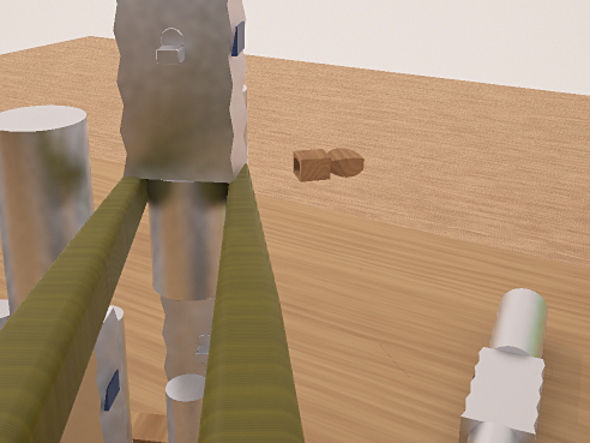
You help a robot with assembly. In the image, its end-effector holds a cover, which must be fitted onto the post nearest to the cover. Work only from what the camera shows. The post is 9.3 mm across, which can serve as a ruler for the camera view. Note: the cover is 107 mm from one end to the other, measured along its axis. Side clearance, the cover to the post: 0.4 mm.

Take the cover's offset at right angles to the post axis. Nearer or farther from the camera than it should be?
farther
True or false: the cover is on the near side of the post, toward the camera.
False
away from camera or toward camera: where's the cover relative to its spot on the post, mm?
away from camera, 2 mm
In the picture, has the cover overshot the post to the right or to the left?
It has overshot to the right.
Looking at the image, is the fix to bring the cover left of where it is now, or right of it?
The fix is to bring it left.
